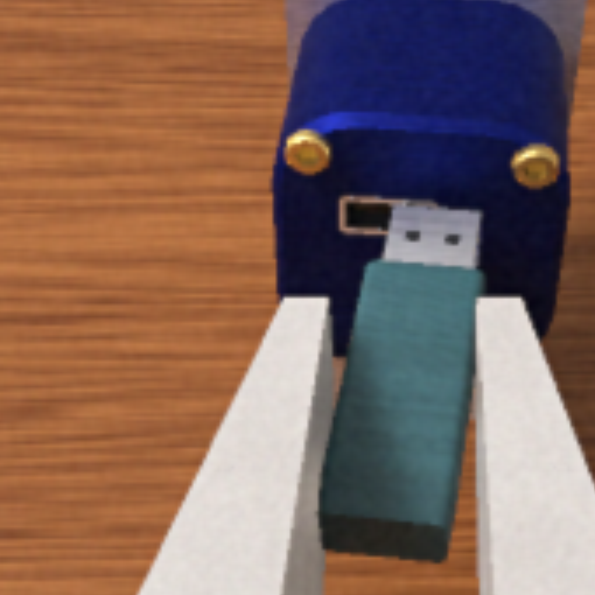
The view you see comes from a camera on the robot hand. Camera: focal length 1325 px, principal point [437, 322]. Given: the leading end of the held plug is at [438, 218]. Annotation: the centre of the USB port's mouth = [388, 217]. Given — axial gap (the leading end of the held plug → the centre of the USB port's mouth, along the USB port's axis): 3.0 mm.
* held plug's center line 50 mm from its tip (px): [381, 537]
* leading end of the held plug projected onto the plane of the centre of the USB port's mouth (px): [439, 205]
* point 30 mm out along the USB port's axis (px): [371, 371]
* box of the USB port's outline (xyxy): [344, 200, 433, 233]
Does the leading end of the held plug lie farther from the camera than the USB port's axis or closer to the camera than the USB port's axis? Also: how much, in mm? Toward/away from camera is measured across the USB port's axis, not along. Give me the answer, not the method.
closer, 3.0 mm
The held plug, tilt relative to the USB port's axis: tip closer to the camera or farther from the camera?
closer
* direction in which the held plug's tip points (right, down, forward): [0.13, -0.76, 0.63]
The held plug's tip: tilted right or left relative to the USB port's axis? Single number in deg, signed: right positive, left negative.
+4
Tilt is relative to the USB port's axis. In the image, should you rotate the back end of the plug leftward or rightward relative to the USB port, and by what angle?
Rightward, 4°
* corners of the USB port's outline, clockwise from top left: [344, 200], [433, 206], [432, 233], [344, 227]
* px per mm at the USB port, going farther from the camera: 5.6
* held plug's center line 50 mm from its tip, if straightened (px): [417, 508]
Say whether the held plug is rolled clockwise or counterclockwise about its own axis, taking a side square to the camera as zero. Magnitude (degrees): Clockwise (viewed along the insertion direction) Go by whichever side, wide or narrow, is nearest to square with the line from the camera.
counterclockwise, 8 deg
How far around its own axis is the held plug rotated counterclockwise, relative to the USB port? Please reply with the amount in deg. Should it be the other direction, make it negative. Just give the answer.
+3
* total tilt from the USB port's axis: 8 deg
